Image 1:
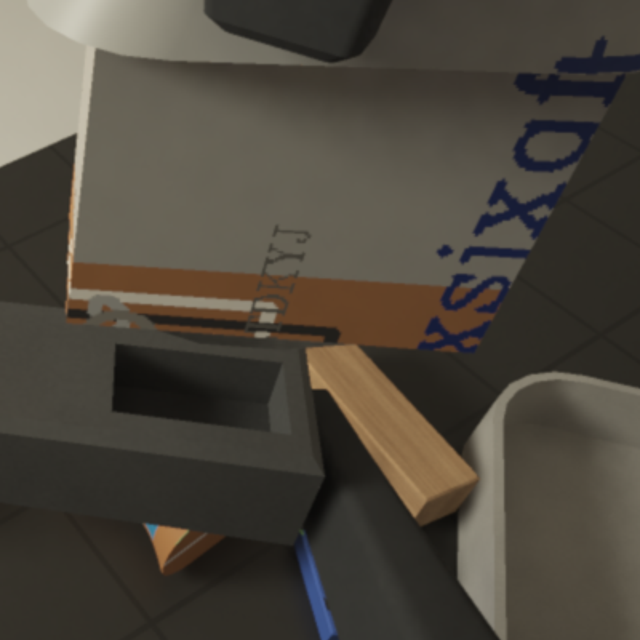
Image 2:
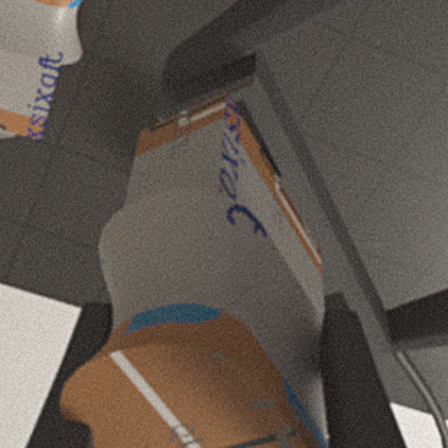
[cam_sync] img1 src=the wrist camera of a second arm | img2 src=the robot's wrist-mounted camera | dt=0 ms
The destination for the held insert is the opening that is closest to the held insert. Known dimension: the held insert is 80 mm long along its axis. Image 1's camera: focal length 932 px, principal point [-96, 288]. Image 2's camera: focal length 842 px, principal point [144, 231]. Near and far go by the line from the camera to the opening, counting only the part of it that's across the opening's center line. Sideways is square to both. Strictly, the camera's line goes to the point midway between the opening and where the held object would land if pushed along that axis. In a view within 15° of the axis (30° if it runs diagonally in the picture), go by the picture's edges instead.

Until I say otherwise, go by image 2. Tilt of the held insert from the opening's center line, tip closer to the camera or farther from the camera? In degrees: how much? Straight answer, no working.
0°

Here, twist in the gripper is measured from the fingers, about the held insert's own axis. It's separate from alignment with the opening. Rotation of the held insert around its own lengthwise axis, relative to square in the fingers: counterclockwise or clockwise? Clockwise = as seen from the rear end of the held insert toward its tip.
Counterclockwise

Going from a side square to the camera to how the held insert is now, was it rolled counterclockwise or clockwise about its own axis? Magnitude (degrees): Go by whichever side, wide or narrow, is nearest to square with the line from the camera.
Counterclockwise, 30°

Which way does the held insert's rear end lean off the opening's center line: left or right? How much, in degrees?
0°

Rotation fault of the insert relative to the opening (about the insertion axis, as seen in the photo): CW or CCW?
CCW

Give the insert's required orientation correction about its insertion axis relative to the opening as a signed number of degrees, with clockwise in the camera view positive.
3°

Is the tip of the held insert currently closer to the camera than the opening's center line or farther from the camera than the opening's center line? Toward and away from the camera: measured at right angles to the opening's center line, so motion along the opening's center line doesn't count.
Closer

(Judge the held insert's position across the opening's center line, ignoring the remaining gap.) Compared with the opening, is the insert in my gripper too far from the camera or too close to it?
It's too close to the camera.
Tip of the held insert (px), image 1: [238, 331]
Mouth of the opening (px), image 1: [198, 386]
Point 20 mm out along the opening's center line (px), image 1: [227, 280]
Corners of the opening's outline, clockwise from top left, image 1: [115, 343], [282, 362], [291, 434], [111, 411]
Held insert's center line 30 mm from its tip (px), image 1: [295, 132]
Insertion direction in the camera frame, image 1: [0.04, 0.73, 0.69]
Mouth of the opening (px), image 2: [238, 148]
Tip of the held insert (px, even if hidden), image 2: [235, 168]
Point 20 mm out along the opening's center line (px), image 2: [235, 199]
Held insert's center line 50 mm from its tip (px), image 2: [225, 330]
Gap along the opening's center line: 12 mm
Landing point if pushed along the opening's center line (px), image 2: [236, 138]
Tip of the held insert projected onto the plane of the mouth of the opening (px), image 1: [219, 394]
